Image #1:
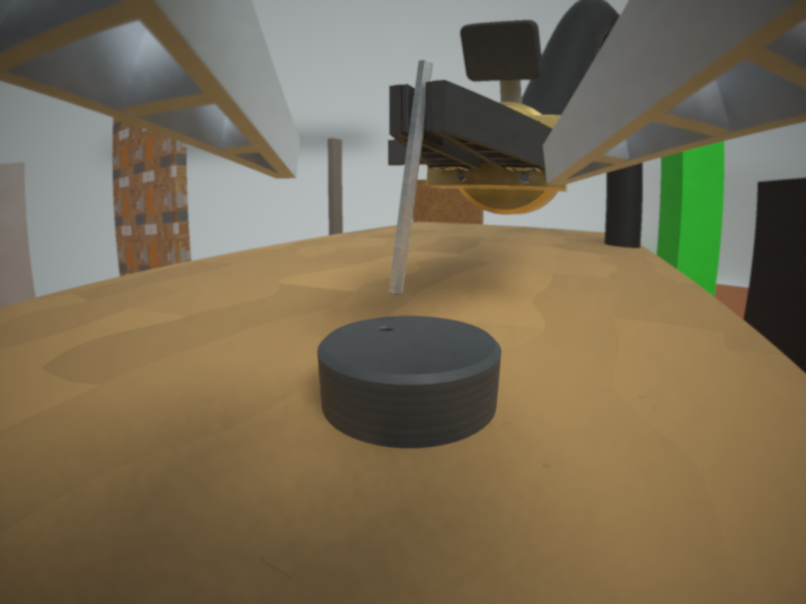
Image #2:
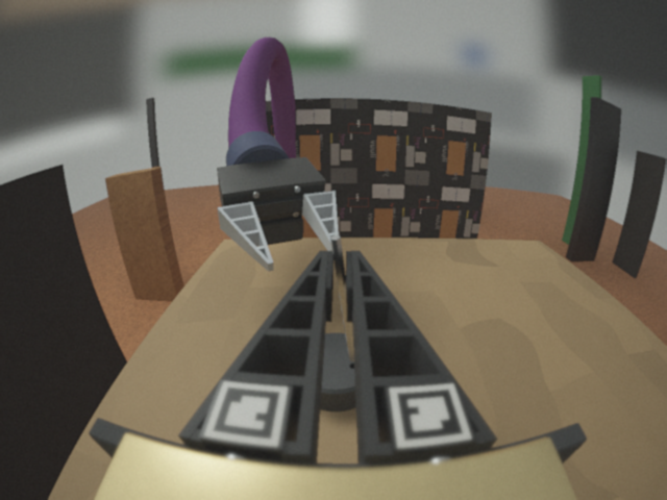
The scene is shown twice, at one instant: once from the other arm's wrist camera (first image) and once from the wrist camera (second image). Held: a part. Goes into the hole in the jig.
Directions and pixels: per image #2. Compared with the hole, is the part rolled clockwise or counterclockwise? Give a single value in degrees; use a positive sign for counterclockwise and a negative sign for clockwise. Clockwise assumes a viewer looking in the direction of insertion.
-8
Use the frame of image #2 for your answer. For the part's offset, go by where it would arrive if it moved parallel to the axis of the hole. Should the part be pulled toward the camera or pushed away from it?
pushed
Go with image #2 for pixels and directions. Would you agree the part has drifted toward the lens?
Yes
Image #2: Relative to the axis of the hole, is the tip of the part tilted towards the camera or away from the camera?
away
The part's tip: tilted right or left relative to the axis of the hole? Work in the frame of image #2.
right
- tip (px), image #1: (395, 292)
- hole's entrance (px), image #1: (386, 328)
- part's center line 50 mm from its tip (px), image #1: (416, 134)
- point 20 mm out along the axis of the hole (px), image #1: (385, 266)
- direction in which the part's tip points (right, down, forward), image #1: [-0.13, 0.95, 0.28]
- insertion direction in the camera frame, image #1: [0.00, 0.97, 0.24]
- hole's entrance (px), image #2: (353, 365)
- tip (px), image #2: (353, 359)
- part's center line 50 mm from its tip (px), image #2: (342, 284)
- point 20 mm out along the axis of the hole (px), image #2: (354, 341)
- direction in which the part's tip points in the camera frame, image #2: [0.14, 0.89, 0.44]
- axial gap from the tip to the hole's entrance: 10.7 mm
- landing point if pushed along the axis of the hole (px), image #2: (352, 371)
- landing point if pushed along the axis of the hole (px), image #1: (395, 324)
